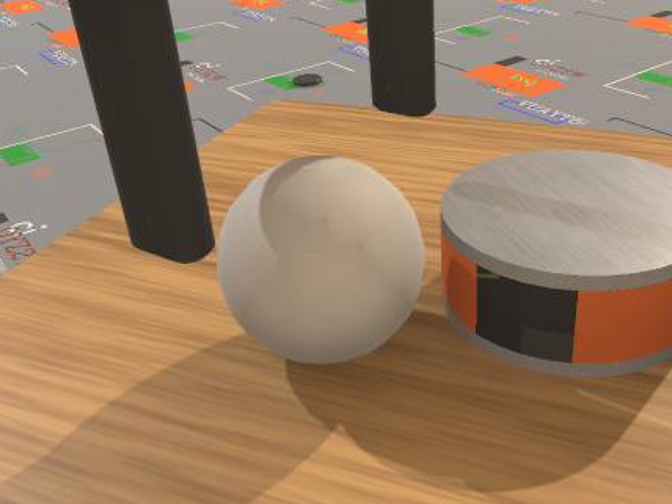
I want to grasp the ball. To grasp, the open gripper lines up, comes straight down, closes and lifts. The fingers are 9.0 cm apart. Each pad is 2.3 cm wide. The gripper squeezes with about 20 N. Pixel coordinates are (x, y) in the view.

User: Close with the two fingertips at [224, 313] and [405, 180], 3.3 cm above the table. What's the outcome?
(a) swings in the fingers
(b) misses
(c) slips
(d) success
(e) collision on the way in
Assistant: d
